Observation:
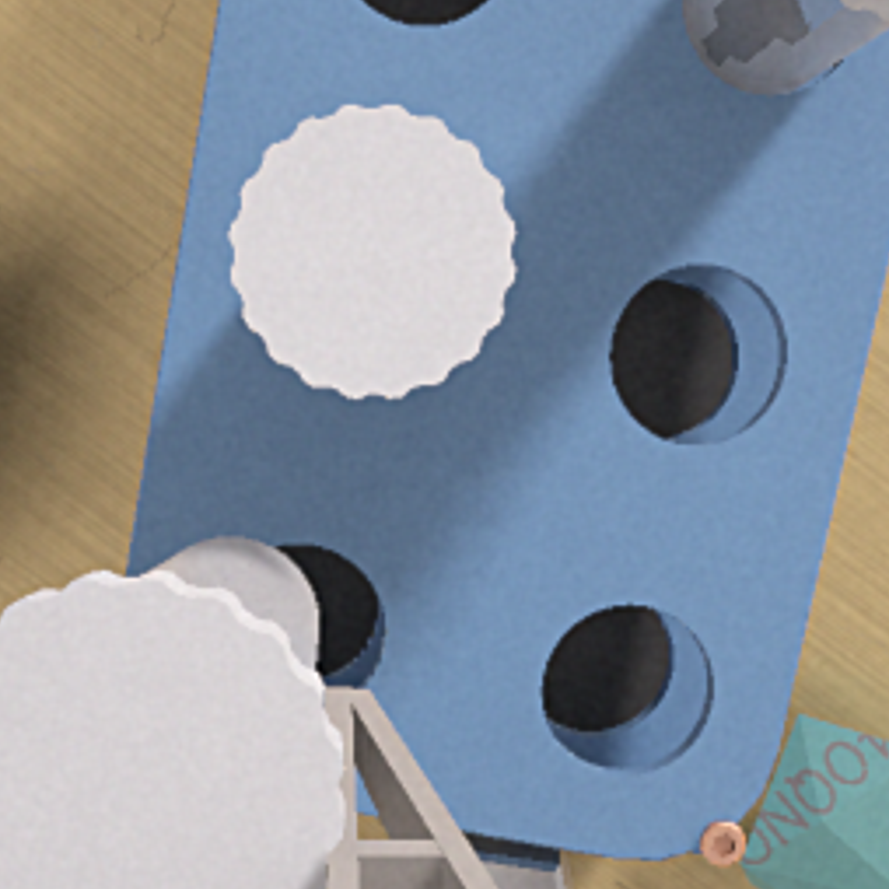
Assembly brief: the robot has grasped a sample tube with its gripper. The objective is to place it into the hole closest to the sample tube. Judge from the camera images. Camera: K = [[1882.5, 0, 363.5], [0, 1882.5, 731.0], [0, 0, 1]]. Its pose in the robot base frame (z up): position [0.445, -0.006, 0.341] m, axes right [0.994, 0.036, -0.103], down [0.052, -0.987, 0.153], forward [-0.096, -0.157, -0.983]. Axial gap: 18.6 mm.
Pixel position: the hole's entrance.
(298, 631)

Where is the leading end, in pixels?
(231, 624)

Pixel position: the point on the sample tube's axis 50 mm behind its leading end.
(206, 665)

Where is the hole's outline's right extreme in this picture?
(385, 630)

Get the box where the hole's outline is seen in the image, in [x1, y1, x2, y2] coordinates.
[211, 543, 385, 717]

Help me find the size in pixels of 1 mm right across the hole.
6.8

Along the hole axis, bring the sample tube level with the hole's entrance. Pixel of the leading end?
(237, 609)

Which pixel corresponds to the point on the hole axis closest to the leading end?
(296, 647)

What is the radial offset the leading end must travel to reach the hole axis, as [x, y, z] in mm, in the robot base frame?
[8.9, -2.9, -1.2]

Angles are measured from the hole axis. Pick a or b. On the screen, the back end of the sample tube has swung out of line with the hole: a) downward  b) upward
b

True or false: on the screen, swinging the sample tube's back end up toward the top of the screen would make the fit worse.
True

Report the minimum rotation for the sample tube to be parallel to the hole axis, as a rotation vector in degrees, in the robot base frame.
[2, 0, 0]

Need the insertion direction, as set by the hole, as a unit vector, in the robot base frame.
[-0.12, 0.02, -0.99]

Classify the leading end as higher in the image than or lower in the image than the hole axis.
higher

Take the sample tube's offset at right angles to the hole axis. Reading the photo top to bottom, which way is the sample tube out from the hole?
Toward the top

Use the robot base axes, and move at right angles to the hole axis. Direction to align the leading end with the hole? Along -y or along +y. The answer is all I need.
-y

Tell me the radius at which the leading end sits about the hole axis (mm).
9.5 mm
